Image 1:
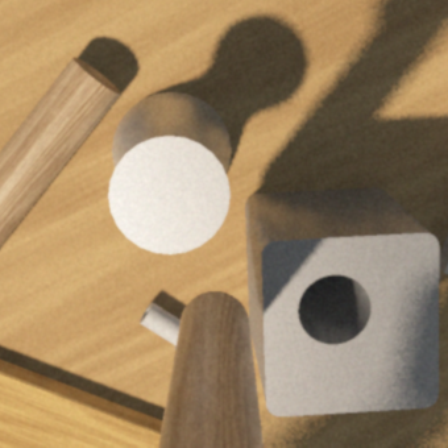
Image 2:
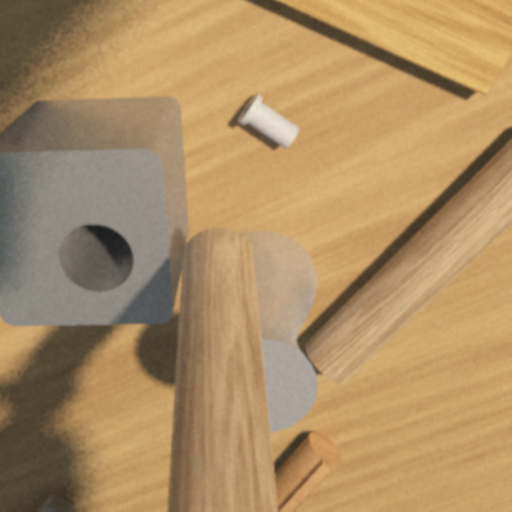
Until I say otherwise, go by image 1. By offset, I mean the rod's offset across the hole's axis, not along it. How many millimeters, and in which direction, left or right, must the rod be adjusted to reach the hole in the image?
33 mm, right
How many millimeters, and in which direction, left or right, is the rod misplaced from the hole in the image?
33 mm, left
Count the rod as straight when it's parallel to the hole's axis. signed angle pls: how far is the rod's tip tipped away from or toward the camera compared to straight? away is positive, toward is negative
+6°
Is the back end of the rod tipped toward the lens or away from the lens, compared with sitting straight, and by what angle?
Toward the lens, 6°
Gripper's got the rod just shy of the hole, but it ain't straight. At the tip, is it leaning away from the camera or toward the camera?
Away
